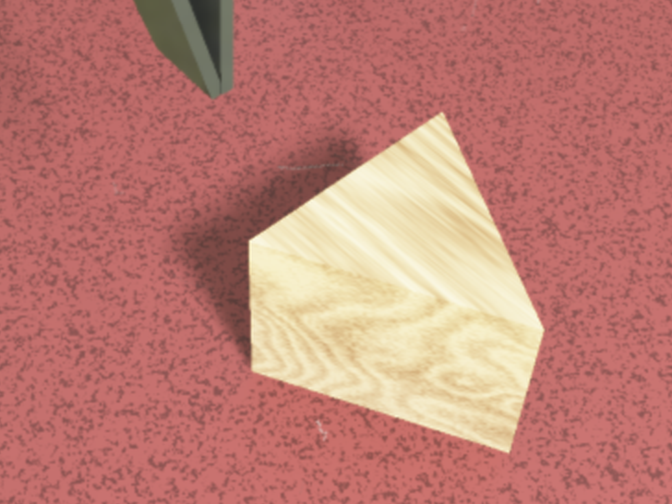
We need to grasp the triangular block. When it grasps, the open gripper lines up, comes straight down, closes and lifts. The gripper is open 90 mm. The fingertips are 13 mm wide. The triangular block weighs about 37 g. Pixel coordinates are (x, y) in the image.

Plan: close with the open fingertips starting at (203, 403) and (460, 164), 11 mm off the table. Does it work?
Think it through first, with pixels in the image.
Way in: clear.
The fingers overlap it by 33 mm from their tips.
Width at the pads: 53 mm
Once gripped, the pads press on it head-on.
Weight: about 37 g
Center of mass: (402, 292), 17 mm horizontally from the middle of where it's gripped
The pads can hold that.
Answer: Yes.
